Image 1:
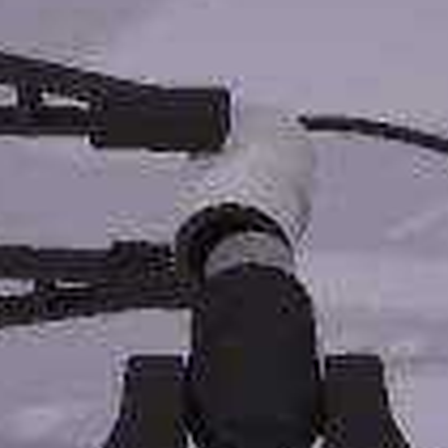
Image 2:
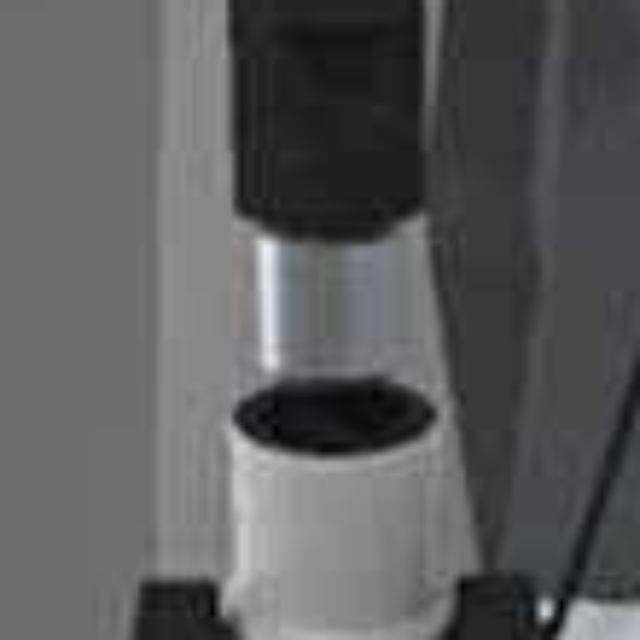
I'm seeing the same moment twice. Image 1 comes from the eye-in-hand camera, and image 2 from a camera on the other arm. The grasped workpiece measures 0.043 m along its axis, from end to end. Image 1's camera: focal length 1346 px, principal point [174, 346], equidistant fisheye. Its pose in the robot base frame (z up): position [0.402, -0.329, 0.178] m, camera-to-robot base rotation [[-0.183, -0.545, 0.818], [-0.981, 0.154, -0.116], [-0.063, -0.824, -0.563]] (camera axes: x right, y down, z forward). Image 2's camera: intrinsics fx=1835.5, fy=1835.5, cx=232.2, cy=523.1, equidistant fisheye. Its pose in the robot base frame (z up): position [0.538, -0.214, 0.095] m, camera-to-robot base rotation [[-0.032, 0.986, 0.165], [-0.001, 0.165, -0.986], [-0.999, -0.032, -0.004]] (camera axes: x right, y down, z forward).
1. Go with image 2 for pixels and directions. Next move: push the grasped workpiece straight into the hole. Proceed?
No. Tilt the grasped workpiece's tail end 5.2° toward the camera, pivoting on its tip. Move the grasped workpiece 3 mm toward the camera. Then push it straight in.
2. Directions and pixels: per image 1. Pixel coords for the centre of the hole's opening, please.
[232, 258]
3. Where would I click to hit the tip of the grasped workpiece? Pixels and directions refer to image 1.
[251, 264]
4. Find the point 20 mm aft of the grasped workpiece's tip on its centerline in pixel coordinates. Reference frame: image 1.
[253, 342]
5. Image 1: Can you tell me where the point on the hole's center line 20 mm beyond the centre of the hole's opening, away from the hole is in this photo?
[216, 332]
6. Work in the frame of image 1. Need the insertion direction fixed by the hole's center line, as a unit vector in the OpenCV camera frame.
[0.13, -0.51, 0.85]
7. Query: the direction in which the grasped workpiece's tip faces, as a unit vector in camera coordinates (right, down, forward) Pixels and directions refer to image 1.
[0.04, -0.52, 0.86]
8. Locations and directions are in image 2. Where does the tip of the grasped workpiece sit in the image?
[331, 378]
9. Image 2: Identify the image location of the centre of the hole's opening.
[334, 415]
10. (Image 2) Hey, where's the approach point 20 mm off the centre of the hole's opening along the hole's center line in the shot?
[330, 173]
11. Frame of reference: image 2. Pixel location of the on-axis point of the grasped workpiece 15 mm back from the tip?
[329, 195]
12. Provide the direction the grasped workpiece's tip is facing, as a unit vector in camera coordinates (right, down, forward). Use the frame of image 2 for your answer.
[0.03, 0.93, 0.37]
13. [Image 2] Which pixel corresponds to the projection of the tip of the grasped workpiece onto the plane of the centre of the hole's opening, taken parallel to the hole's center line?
[332, 401]
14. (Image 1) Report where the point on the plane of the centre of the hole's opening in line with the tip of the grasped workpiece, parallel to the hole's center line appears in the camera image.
[252, 257]
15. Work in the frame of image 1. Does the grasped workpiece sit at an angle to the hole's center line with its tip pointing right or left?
Left
